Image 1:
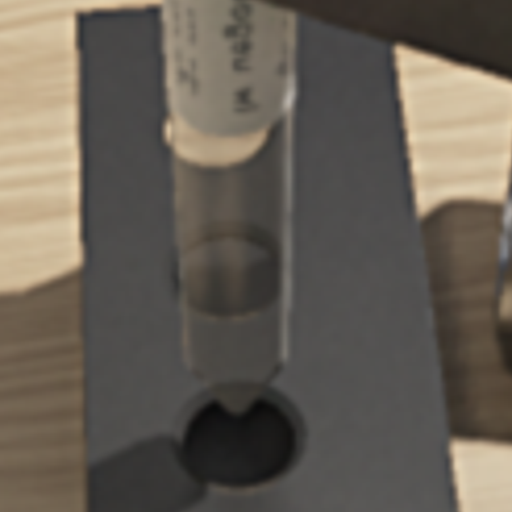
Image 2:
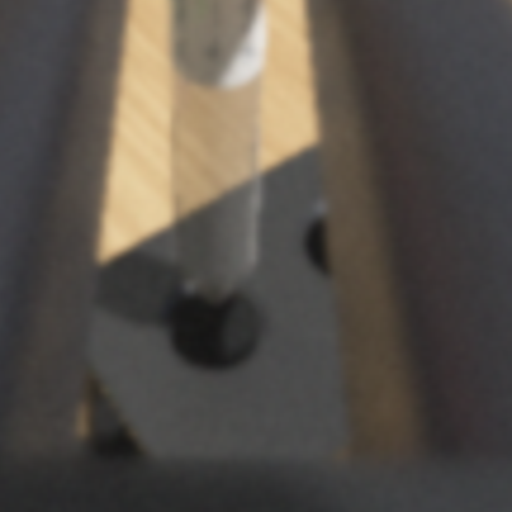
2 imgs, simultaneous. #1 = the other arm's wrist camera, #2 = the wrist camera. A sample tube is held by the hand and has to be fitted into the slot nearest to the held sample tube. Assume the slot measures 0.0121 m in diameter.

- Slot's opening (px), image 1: (238, 436)
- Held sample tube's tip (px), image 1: (237, 403)
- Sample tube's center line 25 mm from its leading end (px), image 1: (233, 243)
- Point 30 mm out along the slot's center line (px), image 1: (233, 250)
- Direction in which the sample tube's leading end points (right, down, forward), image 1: [0.06, 0.48, 0.88]
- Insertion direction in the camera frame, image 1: [0.07, 0.48, 0.88]
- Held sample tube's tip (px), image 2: (213, 294)
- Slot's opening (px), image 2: (213, 322)
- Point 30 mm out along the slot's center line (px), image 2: (214, 172)
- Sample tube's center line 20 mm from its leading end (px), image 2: (214, 194)
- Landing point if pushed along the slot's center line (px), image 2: (213, 322)
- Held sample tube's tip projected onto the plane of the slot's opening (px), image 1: (238, 435)
